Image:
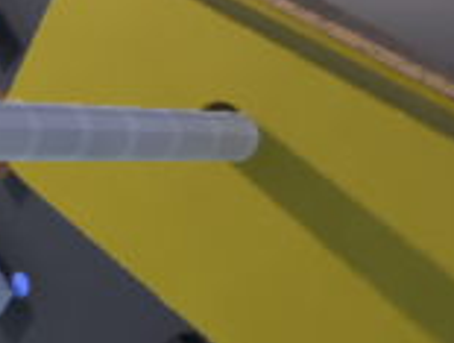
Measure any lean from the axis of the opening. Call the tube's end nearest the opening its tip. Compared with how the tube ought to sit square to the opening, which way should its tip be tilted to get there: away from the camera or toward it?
Away from the camera

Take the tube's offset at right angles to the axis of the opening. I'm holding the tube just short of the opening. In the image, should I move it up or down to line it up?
up

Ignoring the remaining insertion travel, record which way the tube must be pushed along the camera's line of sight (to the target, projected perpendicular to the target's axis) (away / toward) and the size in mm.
Away, 3.4 mm

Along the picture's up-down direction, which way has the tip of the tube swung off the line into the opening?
Downward

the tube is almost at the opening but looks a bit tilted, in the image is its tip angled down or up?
its tip is angled down.

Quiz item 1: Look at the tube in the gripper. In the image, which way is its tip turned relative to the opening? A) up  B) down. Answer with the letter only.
B
